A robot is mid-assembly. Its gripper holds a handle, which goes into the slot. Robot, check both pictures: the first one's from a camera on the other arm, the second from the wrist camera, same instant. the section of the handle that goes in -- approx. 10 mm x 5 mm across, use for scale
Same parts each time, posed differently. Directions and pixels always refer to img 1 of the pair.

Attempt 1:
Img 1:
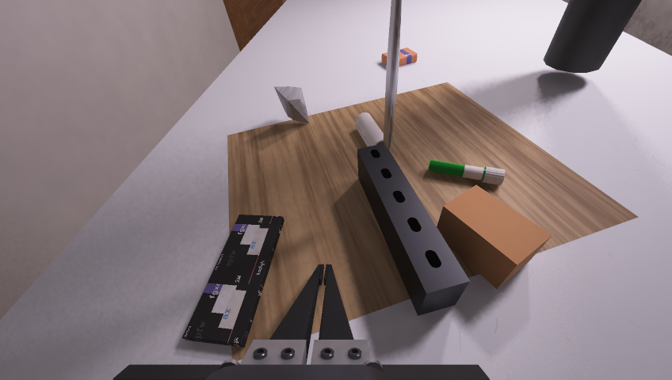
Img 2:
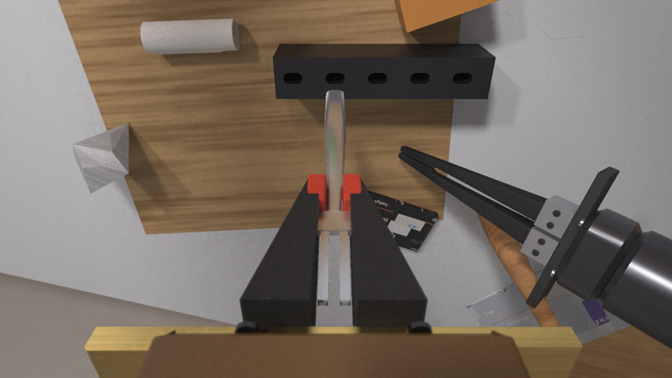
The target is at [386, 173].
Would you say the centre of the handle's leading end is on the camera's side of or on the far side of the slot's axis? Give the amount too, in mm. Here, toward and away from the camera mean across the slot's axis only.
0.0 mm

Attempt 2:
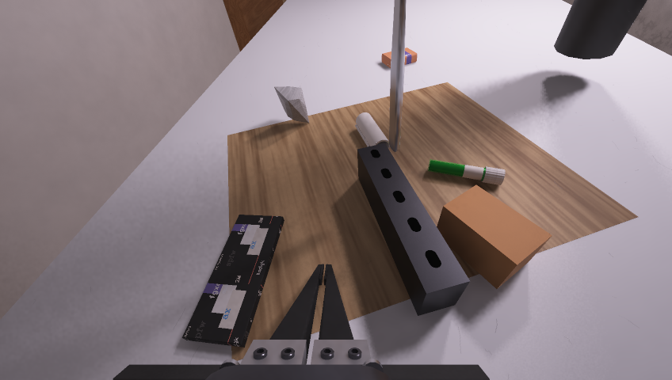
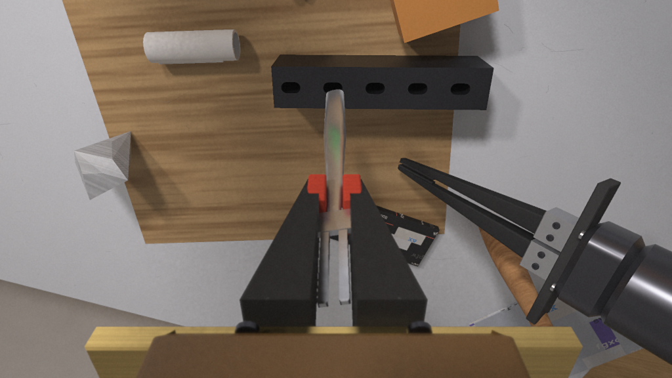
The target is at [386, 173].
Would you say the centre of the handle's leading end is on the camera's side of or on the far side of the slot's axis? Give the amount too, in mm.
0.3 mm to the camera's side

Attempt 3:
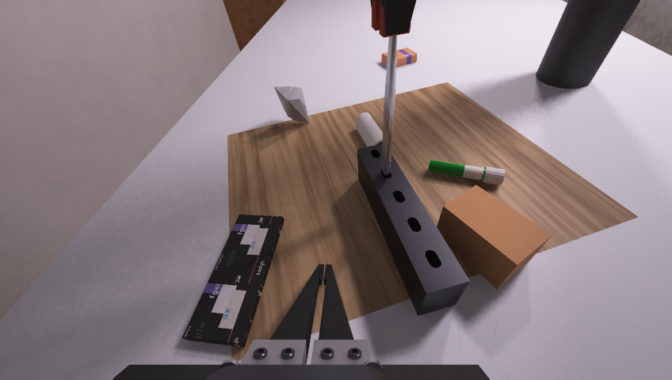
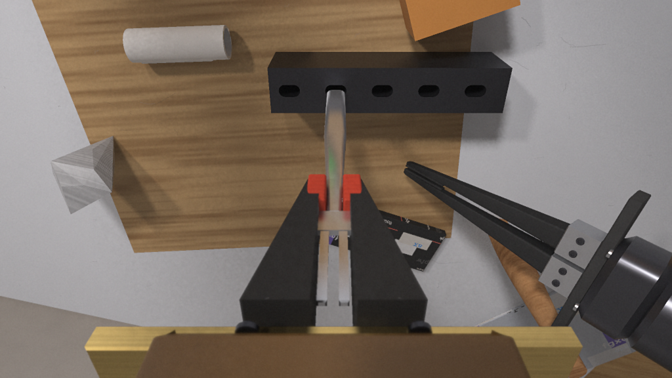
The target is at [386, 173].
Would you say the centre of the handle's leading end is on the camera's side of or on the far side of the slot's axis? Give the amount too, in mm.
0.2 mm to the camera's side

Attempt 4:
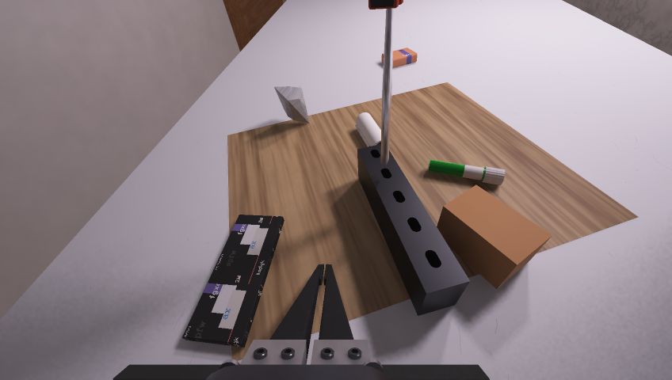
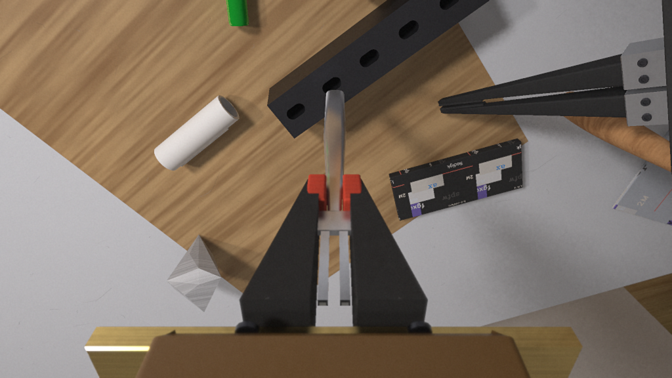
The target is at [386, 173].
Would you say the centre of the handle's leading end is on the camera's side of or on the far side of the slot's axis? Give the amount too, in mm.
0.7 mm to the camera's side

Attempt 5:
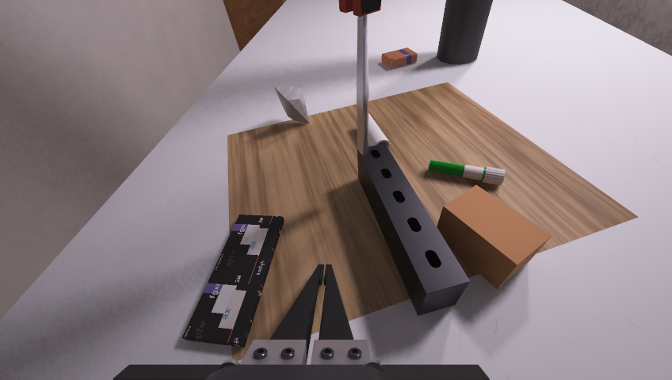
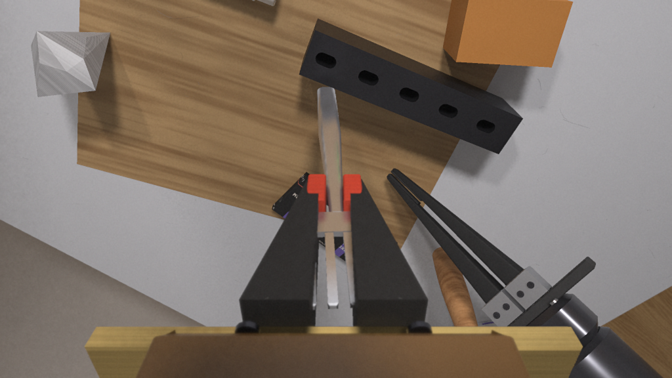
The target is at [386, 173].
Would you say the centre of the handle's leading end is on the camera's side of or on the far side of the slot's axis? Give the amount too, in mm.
15.3 mm to the far side

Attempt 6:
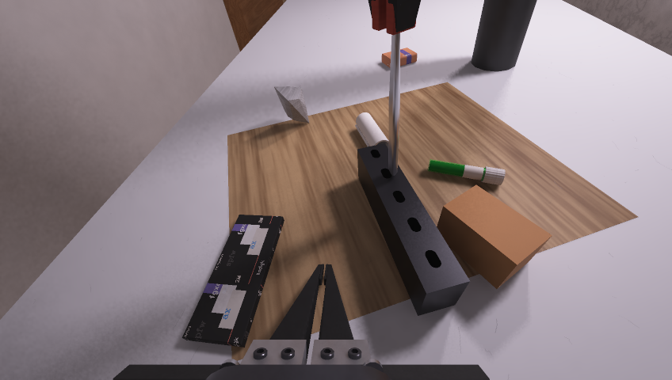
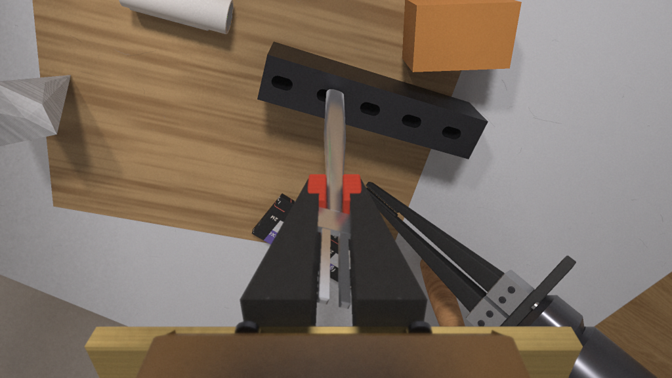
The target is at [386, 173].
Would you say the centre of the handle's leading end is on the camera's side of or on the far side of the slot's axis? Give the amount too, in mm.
1.6 mm to the camera's side
